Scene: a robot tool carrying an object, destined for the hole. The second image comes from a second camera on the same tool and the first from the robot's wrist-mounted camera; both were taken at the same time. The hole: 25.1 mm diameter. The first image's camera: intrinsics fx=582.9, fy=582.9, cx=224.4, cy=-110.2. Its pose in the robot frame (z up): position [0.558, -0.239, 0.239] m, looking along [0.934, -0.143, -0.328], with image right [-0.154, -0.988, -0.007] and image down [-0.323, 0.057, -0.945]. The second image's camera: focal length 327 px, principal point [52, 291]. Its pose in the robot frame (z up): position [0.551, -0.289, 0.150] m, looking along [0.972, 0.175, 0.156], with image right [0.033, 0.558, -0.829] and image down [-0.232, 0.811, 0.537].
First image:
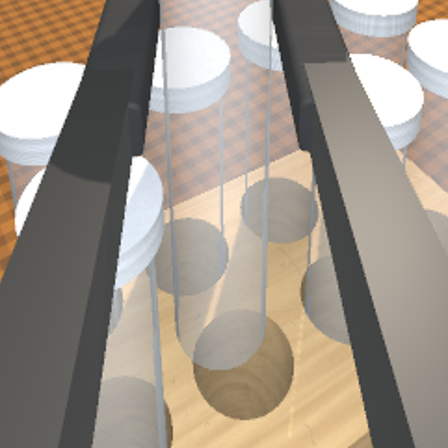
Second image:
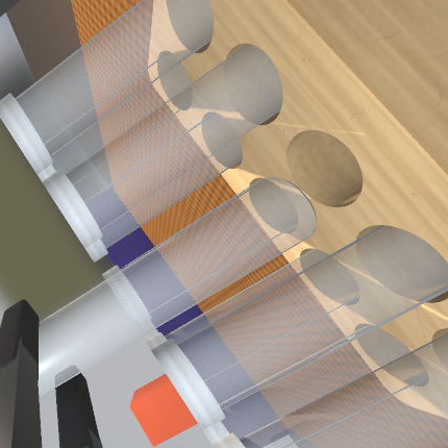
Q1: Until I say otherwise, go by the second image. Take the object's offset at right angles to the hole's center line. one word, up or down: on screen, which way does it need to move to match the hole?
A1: up
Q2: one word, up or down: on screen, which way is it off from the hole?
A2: down
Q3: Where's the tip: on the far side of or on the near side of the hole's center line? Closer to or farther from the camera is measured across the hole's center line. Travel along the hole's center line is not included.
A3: far side
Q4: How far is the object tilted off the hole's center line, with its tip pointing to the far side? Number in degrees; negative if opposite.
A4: 0
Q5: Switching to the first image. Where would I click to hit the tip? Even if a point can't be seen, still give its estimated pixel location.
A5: [220, 323]
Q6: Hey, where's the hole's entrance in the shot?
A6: [243, 360]
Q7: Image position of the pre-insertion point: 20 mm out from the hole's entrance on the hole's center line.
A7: [243, 302]
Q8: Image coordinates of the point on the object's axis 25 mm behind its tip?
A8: [219, 247]
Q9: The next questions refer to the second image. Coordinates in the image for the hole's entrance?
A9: [320, 170]
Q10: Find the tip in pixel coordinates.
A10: [288, 206]
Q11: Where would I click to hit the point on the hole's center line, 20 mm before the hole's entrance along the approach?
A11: [256, 210]
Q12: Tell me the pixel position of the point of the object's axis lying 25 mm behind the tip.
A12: [214, 252]
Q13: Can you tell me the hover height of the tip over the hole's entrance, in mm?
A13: 10.4
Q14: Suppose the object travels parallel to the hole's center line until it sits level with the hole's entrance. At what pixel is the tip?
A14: [321, 186]
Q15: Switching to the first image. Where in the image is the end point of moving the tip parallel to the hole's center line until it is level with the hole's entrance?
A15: [220, 352]
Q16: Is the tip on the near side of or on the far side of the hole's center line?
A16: far side
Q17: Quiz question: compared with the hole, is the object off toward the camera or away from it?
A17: Away from it
